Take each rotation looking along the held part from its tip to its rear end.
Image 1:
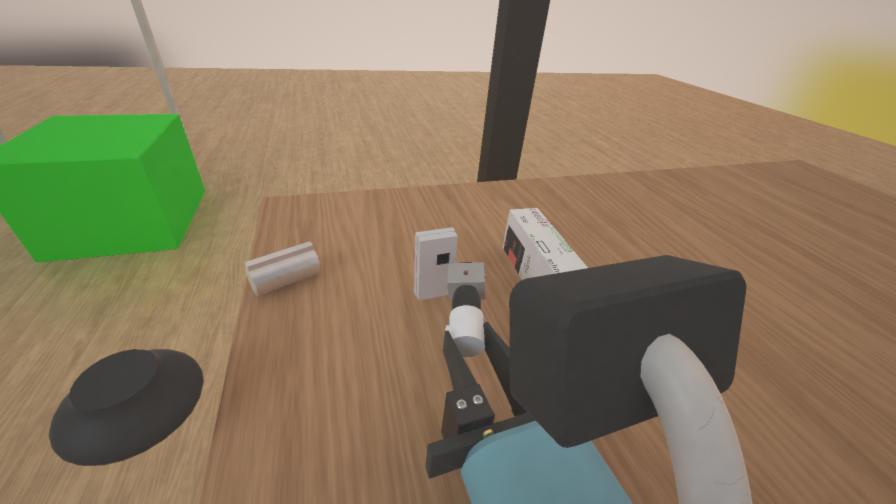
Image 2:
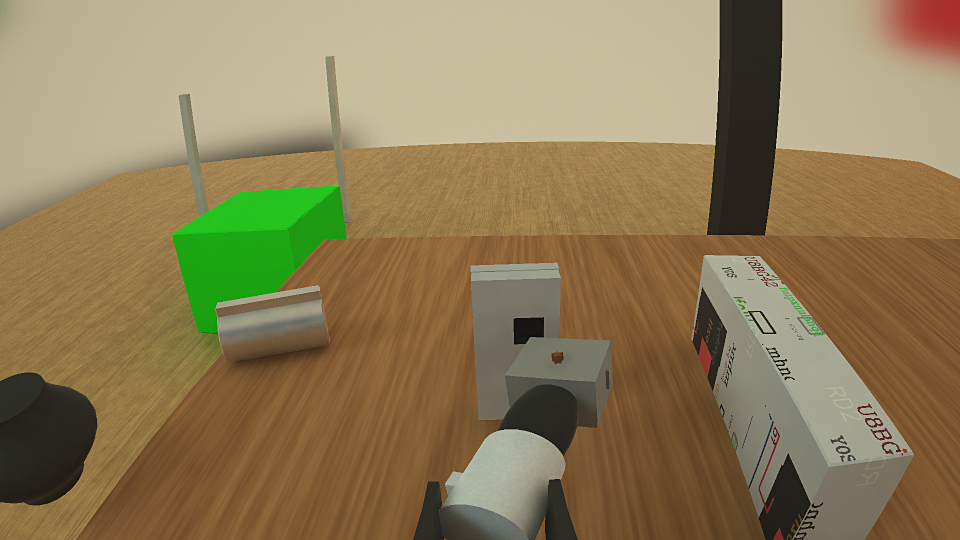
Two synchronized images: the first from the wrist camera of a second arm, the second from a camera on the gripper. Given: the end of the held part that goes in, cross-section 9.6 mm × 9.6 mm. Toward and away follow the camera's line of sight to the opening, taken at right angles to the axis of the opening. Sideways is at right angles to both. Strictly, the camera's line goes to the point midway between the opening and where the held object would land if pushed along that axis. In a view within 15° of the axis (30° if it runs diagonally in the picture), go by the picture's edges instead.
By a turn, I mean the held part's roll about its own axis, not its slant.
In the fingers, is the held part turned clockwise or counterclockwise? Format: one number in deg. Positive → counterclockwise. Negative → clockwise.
-8

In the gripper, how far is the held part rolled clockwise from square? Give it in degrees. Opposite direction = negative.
8

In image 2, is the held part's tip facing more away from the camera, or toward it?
Away
